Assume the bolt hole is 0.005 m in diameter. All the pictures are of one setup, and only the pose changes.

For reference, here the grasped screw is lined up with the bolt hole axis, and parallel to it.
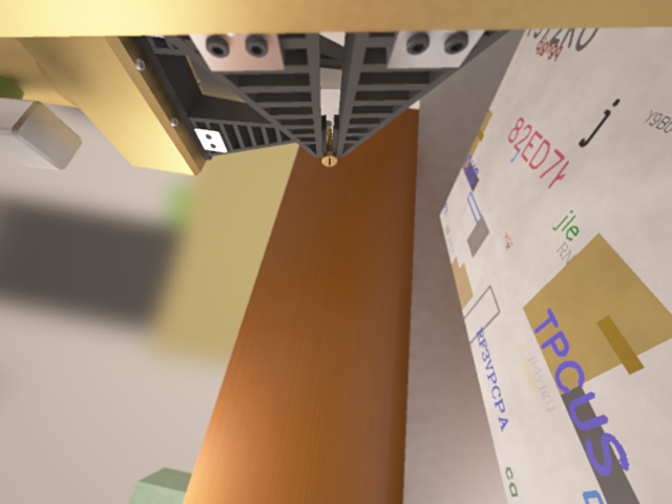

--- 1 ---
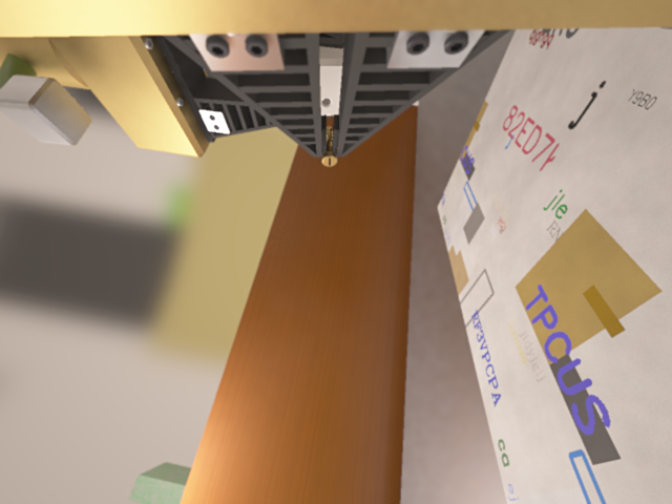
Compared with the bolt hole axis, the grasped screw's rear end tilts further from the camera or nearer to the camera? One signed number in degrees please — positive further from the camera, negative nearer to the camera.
0

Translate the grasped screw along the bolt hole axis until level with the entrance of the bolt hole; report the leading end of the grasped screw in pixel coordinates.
(327, 102)

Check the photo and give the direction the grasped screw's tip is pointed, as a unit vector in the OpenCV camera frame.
[-0.02, -0.90, 0.43]

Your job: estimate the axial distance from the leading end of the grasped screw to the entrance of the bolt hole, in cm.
2.21 cm

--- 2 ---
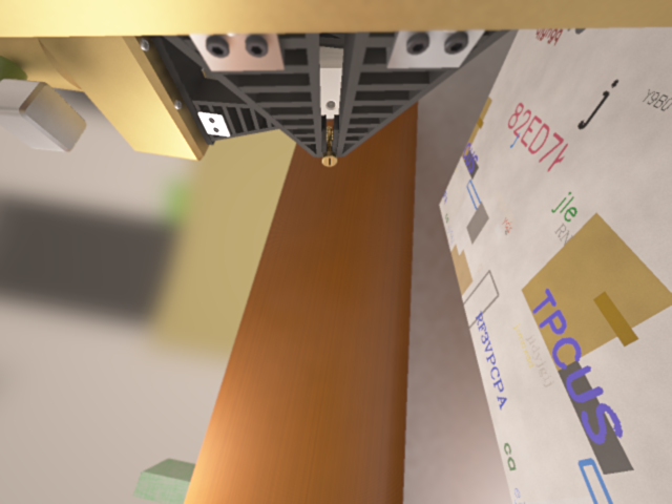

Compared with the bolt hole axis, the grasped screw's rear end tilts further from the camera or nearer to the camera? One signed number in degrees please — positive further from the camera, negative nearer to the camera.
-1

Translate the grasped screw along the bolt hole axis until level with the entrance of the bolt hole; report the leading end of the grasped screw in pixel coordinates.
(327, 110)

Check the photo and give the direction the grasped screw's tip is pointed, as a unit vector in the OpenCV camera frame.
[-0.02, -0.90, 0.43]

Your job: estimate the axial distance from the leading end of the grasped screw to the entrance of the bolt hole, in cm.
1.49 cm

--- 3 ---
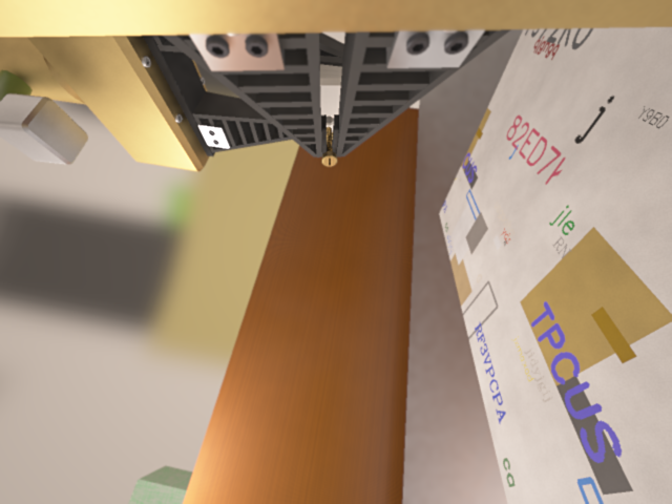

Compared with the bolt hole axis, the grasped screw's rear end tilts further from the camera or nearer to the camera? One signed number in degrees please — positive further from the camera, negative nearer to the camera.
0

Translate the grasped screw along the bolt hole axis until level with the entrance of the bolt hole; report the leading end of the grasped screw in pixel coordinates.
(328, 118)

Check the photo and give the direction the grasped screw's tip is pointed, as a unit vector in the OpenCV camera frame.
[-0.02, -0.90, 0.43]

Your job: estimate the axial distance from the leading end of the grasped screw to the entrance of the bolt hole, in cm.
0.90 cm

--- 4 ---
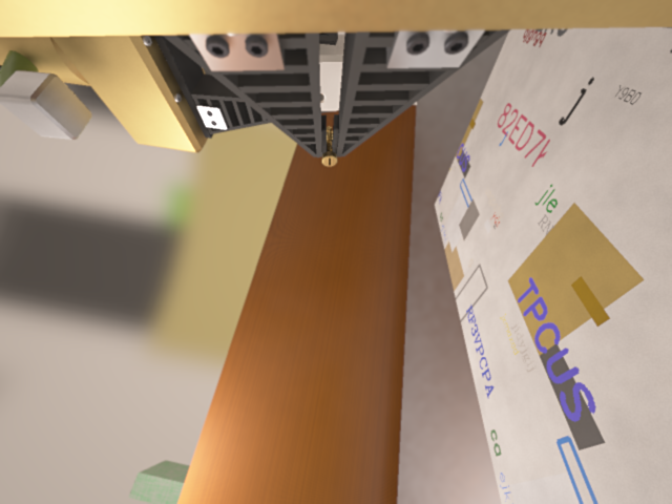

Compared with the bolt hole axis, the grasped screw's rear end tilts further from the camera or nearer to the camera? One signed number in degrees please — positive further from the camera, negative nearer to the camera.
0

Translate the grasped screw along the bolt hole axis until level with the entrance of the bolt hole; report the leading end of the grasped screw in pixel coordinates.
(327, 95)

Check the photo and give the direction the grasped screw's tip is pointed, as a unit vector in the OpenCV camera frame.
[-0.02, -0.90, 0.43]

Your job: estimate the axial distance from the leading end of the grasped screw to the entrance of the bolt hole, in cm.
2.85 cm
